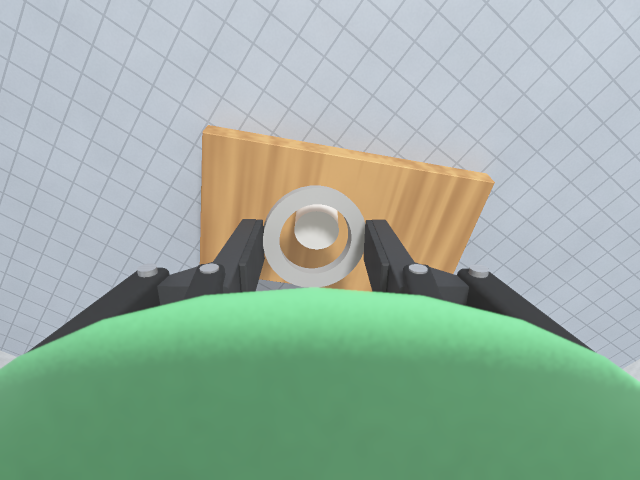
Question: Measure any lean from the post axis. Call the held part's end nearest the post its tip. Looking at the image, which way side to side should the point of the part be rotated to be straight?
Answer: Right
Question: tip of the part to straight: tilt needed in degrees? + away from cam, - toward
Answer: -14°
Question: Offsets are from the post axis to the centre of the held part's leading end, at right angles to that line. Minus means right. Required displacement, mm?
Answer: -1 mm
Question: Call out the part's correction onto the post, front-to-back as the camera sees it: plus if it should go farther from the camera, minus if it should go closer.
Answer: +2 mm
